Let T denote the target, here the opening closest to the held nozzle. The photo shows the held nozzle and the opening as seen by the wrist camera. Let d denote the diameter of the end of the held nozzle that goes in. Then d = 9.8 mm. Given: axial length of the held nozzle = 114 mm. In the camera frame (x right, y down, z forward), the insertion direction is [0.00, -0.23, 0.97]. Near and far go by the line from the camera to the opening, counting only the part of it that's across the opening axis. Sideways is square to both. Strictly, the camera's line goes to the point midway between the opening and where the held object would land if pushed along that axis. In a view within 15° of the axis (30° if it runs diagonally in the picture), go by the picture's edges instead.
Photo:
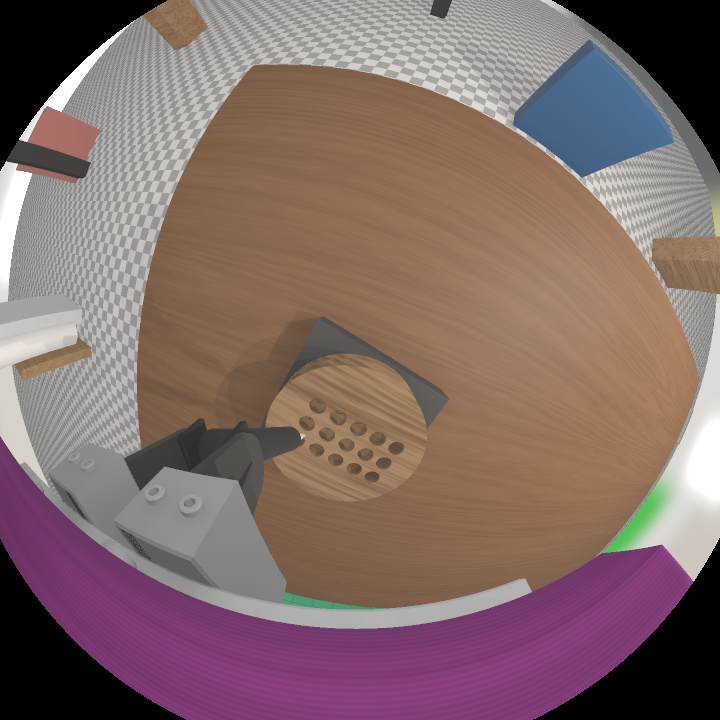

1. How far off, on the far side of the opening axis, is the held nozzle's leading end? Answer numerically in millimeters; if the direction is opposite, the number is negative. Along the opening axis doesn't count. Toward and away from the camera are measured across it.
3.1
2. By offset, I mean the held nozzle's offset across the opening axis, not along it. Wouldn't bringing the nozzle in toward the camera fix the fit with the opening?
Yes
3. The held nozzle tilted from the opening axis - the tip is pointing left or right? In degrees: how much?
right, 12°
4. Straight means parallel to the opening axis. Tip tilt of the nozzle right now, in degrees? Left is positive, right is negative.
-12°
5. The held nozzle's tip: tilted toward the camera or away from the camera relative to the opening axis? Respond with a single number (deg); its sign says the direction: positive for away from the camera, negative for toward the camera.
25
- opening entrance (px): [306, 423]
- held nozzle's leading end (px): [304, 435]
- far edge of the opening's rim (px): [304, 430]
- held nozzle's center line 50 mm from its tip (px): [281, 440]
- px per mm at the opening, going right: 1.3
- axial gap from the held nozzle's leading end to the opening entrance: 11.9 mm
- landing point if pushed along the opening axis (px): [307, 427]
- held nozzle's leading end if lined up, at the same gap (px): [303, 431]
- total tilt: 28°
